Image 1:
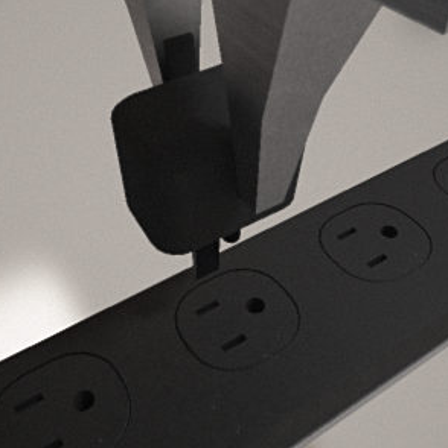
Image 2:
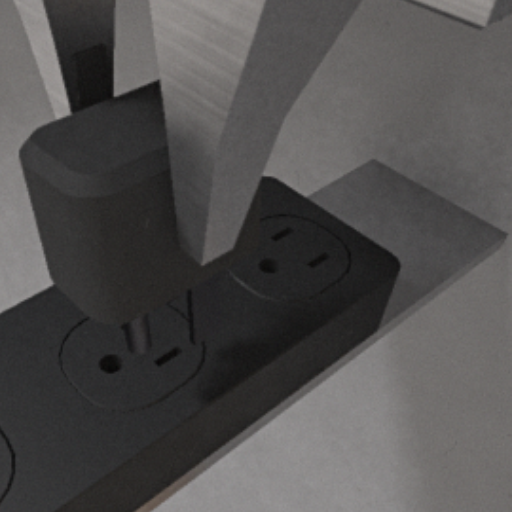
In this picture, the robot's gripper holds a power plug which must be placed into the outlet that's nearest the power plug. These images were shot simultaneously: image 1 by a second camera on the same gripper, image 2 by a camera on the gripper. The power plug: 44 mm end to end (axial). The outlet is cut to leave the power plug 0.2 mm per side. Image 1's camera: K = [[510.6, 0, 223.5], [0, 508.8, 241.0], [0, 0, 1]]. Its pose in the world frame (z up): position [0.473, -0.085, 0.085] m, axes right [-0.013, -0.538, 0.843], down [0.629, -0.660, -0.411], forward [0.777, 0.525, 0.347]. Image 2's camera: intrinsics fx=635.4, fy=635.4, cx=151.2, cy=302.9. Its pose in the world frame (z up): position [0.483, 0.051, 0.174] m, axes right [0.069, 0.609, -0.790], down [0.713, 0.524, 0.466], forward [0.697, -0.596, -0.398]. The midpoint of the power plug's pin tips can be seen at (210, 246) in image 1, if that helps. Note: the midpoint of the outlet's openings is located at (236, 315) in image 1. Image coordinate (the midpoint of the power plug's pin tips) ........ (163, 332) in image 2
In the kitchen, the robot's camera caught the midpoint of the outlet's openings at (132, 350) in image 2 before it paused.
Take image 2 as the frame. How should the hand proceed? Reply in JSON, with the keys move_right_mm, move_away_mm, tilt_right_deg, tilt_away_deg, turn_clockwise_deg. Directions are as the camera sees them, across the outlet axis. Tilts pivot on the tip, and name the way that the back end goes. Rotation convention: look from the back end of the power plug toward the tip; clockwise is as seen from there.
{"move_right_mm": -6.7, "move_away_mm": 9.1, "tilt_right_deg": 4, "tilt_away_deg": -6, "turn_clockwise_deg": -1}
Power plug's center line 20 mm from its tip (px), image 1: (211, 192)
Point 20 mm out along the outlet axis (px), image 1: (236, 267)
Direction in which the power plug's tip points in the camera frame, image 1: [-0.03, 0.60, 0.80]
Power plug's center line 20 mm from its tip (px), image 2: (154, 250)
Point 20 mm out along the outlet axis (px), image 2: (127, 288)
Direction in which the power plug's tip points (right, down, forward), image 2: [0.09, 0.74, 0.67]
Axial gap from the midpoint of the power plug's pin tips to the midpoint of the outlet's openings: 1.67 cm
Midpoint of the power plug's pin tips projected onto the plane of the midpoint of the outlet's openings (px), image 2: (164, 382)
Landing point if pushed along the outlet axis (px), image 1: (213, 287)
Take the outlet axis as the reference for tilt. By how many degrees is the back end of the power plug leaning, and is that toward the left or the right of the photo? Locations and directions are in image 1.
3°, toward the right.
